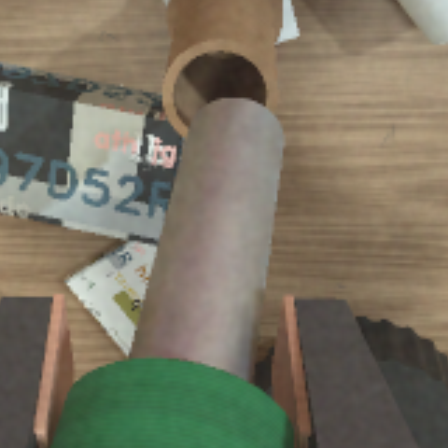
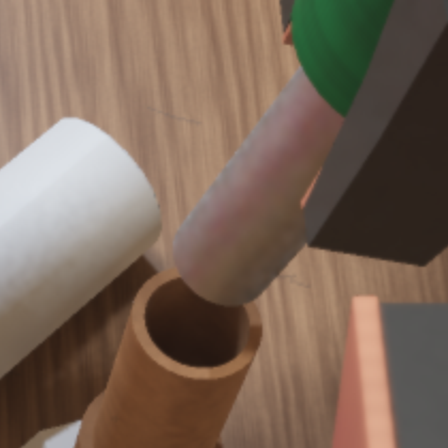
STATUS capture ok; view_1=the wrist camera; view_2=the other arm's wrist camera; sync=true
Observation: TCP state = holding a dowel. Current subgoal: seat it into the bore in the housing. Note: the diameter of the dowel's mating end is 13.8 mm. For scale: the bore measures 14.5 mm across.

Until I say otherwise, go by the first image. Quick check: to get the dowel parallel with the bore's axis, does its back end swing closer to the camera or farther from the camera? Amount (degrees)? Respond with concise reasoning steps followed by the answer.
Leading end at (235, 138)
50 mm back along its center line: (177, 434)
If it were straight, that would be at (228, 387)
The difference has a component of 56.0 px farther from the camera
At about 7.02 px/mm, that's 56.0 / 7.02 = 8.0 mm
Its back end leans asin(8.0 / 50) = 9° that way, so its leading end points closer to the camera
Answer: 9° closer
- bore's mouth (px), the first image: (219, 97)
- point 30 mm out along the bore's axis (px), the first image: (212, 200)
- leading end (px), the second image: (222, 258)
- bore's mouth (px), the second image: (197, 321)
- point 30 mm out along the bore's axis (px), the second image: (247, 190)
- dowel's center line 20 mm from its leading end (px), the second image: (283, 183)
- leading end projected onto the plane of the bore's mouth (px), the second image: (204, 305)
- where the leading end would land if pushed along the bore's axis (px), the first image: (236, 104)

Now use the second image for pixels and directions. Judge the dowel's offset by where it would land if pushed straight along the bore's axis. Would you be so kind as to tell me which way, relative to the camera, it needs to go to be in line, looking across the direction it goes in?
Toward the camera

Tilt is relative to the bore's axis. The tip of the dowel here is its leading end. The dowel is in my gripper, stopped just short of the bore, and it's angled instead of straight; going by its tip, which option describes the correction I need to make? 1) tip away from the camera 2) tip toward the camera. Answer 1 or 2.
2

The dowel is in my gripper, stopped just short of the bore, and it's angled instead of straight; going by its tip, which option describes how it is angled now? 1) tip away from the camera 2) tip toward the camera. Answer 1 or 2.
1
